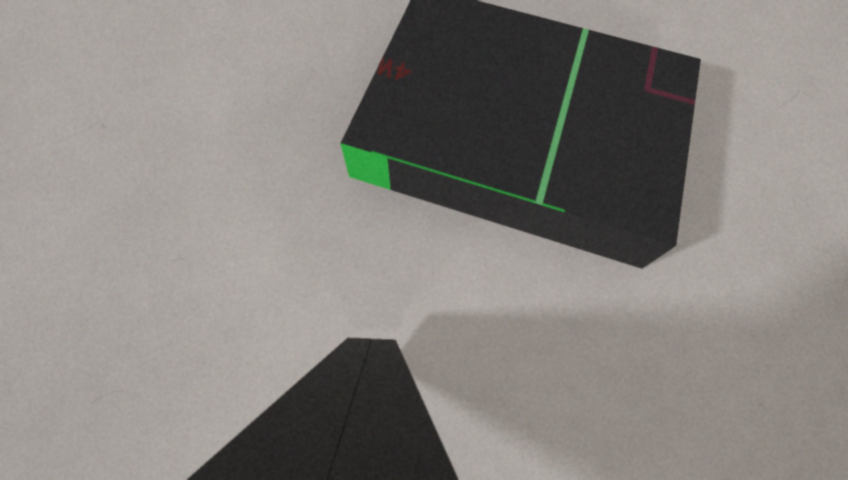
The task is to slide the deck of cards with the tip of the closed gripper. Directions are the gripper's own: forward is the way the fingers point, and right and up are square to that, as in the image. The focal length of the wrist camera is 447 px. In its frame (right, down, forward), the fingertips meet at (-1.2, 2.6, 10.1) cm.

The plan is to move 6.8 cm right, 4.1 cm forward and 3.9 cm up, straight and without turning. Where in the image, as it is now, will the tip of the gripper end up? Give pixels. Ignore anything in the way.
(625, 168)

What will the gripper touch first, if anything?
The deck of cards
